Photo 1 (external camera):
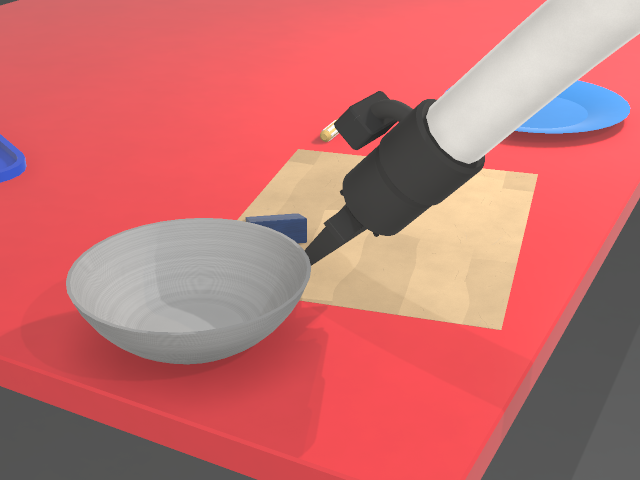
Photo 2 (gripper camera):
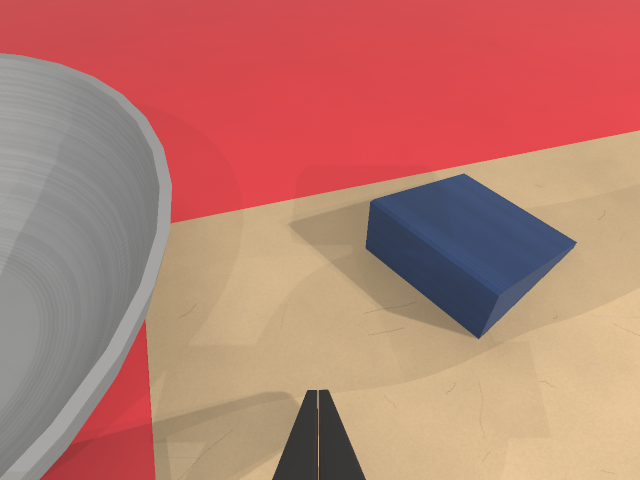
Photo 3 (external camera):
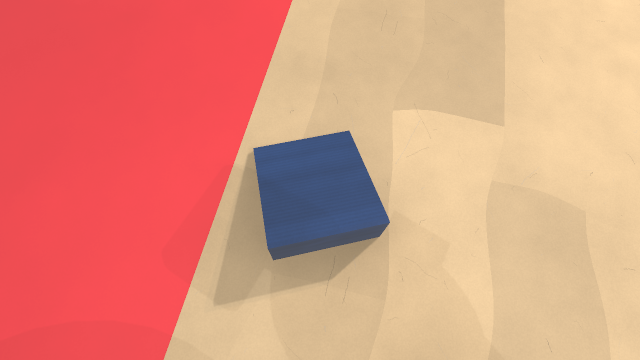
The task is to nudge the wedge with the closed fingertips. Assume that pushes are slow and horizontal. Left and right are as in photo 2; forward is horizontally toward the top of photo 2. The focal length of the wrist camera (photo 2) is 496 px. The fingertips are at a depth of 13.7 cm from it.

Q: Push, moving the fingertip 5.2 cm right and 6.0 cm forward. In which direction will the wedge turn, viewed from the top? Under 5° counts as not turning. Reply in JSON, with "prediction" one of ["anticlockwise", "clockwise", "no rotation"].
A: {"prediction": "no rotation"}
